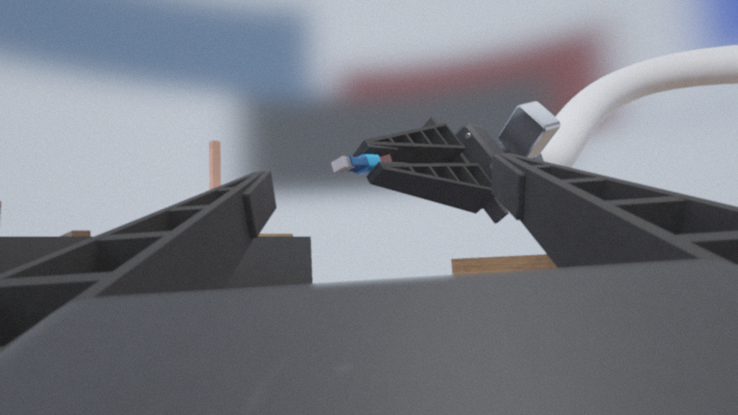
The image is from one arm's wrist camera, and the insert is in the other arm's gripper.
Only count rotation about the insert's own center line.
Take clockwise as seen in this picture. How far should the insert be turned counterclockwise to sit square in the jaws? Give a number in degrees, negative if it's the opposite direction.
21.1
